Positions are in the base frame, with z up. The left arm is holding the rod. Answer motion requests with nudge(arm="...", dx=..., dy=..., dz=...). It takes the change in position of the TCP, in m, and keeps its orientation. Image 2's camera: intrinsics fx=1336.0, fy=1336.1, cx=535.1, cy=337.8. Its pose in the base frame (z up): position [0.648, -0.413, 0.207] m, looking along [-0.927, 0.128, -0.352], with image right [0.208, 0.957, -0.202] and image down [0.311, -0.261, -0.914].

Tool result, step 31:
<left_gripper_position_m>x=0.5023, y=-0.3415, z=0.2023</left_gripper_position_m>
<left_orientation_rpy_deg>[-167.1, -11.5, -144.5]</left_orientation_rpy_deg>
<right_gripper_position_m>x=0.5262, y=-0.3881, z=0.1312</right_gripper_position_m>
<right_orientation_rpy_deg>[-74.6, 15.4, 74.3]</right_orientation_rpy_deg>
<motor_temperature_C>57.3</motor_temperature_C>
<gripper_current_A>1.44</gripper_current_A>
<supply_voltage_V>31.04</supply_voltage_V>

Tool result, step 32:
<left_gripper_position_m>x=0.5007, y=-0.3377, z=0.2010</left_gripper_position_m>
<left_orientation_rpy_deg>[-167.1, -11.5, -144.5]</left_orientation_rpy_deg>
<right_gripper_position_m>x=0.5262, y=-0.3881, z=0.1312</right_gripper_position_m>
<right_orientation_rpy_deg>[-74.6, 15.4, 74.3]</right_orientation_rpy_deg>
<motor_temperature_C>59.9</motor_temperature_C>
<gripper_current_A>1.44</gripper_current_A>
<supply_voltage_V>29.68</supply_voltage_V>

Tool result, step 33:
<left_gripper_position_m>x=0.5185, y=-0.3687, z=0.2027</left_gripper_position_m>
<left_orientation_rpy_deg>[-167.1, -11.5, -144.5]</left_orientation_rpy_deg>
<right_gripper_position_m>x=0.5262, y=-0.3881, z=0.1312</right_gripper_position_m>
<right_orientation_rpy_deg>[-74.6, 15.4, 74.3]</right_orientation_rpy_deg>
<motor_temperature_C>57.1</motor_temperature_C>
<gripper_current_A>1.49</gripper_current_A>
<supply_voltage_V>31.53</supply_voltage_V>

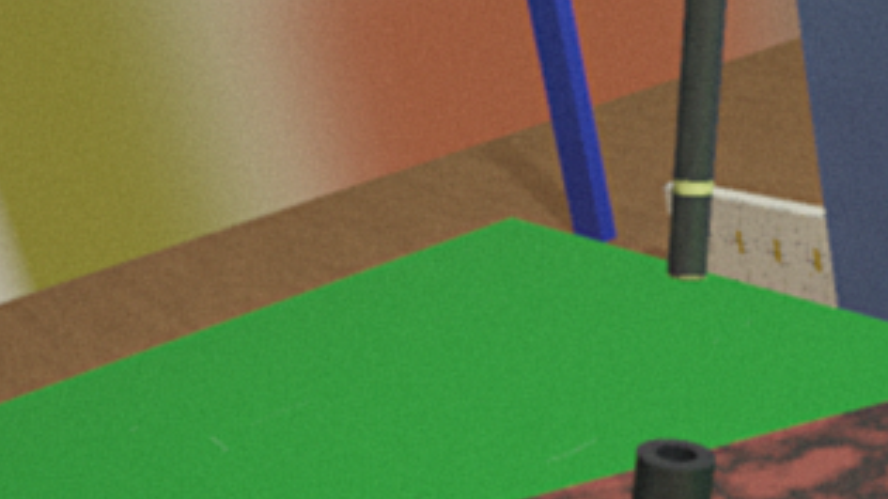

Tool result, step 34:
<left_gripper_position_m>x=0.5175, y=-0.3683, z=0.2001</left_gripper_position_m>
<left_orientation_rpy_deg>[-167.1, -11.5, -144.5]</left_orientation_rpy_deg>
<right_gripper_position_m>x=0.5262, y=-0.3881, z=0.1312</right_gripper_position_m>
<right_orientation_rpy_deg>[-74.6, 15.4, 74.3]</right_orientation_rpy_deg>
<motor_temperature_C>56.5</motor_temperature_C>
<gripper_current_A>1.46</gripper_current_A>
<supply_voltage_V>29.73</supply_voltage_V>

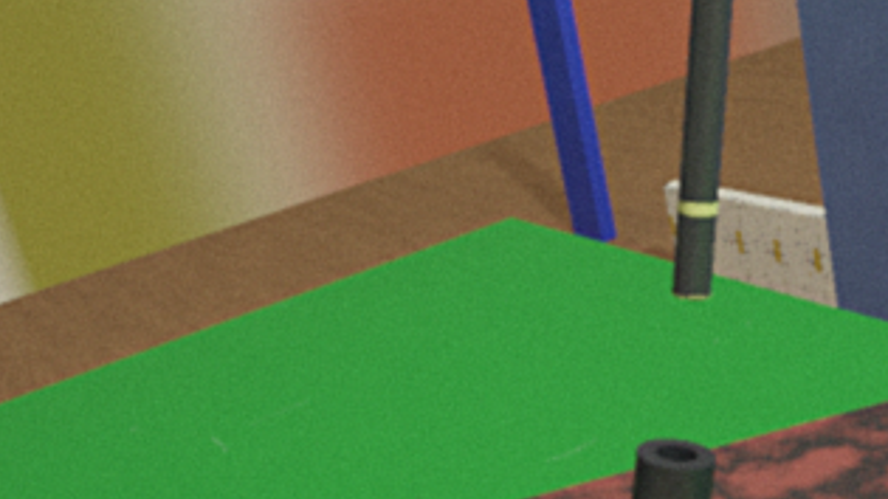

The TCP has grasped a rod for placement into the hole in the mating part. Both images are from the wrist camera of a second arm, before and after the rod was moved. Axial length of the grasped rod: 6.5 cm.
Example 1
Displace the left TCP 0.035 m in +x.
nudge(arm="left", dx=0.0350, dy=0.0000, dz=0.0000)
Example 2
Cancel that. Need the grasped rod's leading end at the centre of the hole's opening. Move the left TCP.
nudge(arm="left", dx=0.0069, dy=-0.0063, dz=-0.0139)
